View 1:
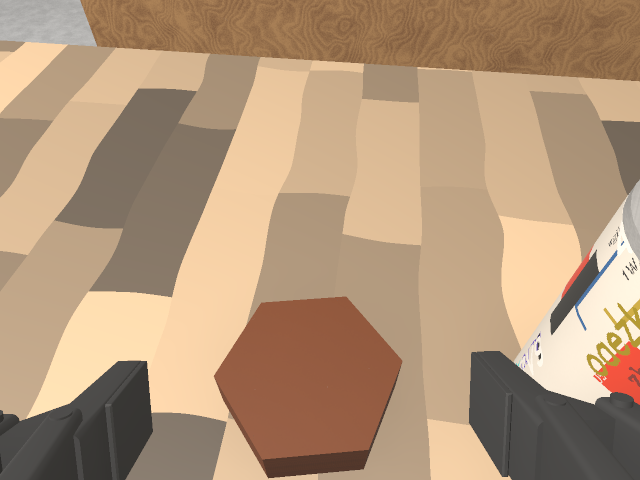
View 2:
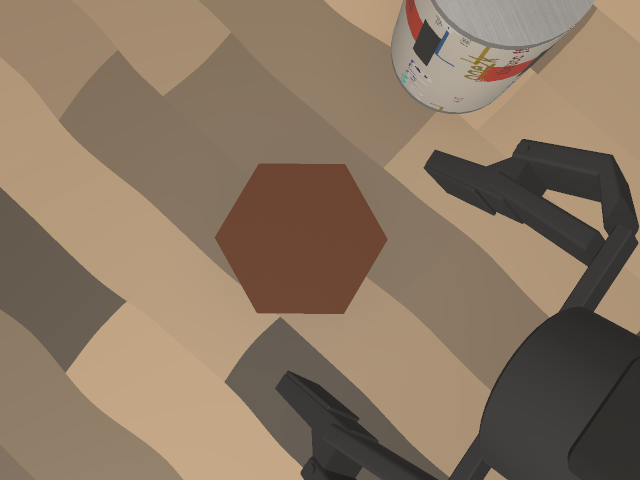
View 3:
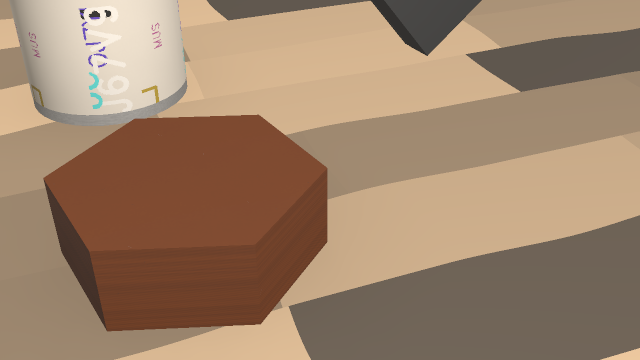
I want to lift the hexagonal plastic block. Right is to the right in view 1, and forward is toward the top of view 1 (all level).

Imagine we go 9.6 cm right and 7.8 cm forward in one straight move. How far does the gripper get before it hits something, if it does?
About 3.3 cm
